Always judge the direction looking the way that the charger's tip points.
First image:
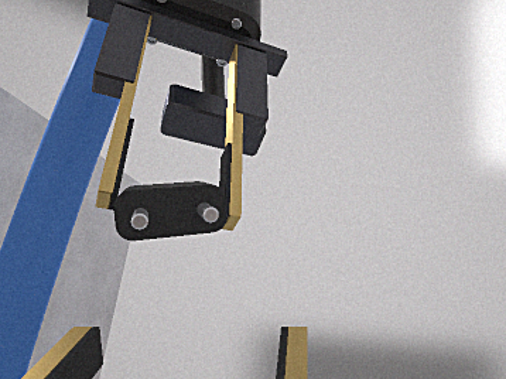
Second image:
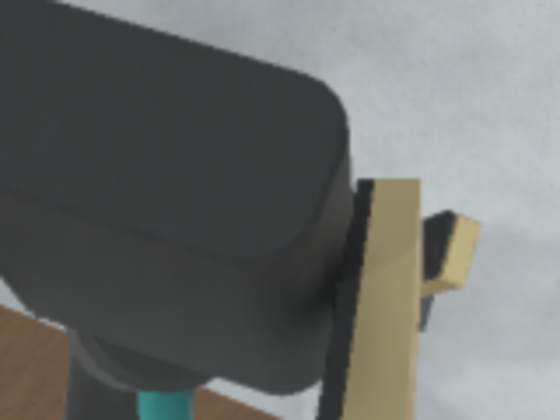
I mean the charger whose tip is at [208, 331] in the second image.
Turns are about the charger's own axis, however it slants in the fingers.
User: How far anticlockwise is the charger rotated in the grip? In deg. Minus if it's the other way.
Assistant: -16.2
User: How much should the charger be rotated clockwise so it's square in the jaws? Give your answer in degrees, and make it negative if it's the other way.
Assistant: -16.2
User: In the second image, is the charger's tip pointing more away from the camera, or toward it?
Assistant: Away
